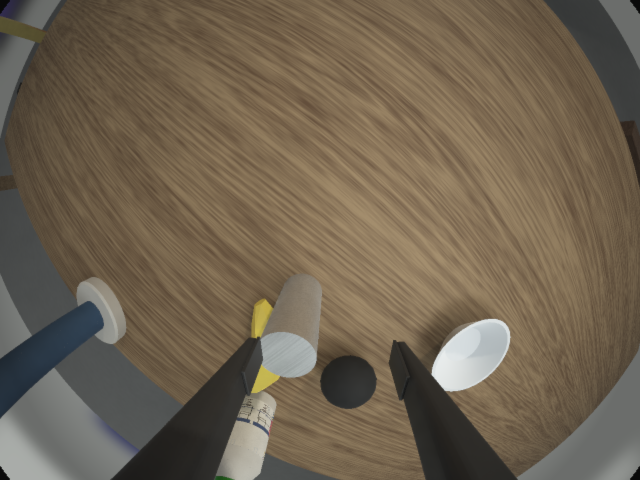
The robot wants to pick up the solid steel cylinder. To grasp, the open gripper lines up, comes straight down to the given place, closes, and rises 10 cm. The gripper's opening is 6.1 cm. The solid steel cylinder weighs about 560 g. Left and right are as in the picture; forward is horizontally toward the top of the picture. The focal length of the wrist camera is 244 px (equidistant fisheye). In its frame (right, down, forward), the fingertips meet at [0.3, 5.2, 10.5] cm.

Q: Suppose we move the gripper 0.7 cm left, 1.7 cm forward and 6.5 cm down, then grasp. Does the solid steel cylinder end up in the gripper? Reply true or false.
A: false
